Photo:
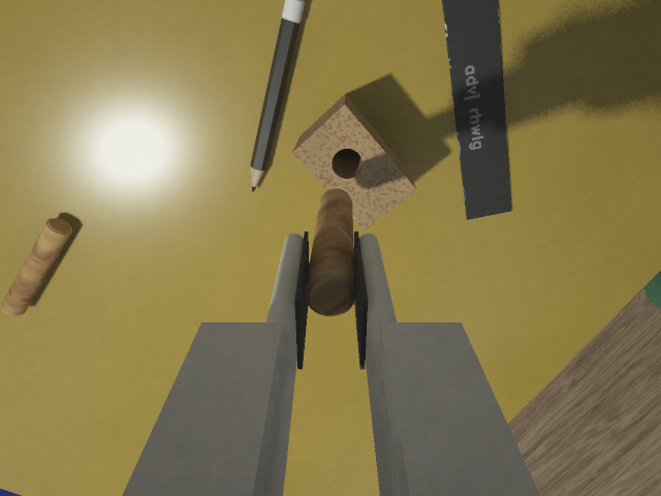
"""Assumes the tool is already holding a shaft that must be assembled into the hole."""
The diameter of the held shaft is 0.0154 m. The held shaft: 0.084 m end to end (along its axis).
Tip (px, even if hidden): [335, 203]
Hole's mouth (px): [347, 163]
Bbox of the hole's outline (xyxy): [331, 148, 362, 178]
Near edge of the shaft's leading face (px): [336, 190]
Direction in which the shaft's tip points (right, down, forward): [0.03, -0.43, 0.90]
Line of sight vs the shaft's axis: 20 degrees
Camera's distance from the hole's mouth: 22.8 cm
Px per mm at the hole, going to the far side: 1.9
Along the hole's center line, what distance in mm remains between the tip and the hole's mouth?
Hard to tell when looking along the axis: about 11 to 35 mm. A look from the side would help.
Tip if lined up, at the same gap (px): [347, 178]
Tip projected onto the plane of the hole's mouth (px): [337, 186]
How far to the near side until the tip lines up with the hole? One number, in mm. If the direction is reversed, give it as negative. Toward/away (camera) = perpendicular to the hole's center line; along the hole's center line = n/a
+12.1
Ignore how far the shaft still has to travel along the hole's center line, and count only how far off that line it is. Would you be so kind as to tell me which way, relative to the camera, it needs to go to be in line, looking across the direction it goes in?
Toward the camera
